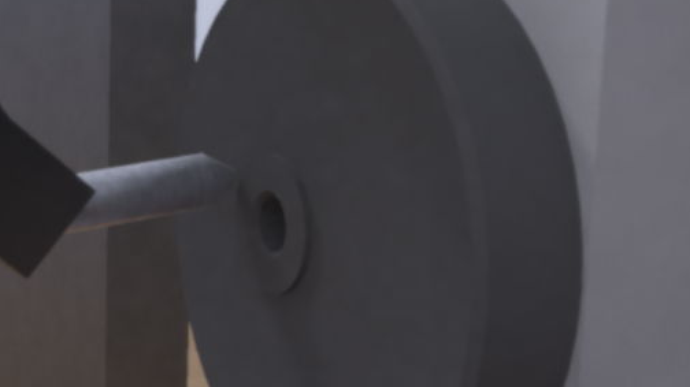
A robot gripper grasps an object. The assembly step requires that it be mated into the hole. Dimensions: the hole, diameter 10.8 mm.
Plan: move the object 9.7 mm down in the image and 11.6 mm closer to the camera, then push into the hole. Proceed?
Not yet. Swing the object's back end 6 deg up in the image, pivoting on its leading end. Then make that move, and slide it straight in.
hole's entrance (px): (268, 224)
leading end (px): (234, 175)
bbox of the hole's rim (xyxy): [254, 195, 283, 252]
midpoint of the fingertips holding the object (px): (30, 219)
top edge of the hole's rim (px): (266, 195)
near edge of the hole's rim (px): (283, 223)
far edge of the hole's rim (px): (254, 224)
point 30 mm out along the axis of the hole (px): (118, 236)
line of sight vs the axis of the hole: 61 deg
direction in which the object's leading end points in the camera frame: [0.81, -0.17, 0.56]
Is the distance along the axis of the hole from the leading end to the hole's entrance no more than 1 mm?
yes
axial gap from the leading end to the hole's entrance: 0.3 mm
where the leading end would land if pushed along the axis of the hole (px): (235, 175)
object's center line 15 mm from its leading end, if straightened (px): (162, 179)
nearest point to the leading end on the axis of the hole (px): (267, 224)
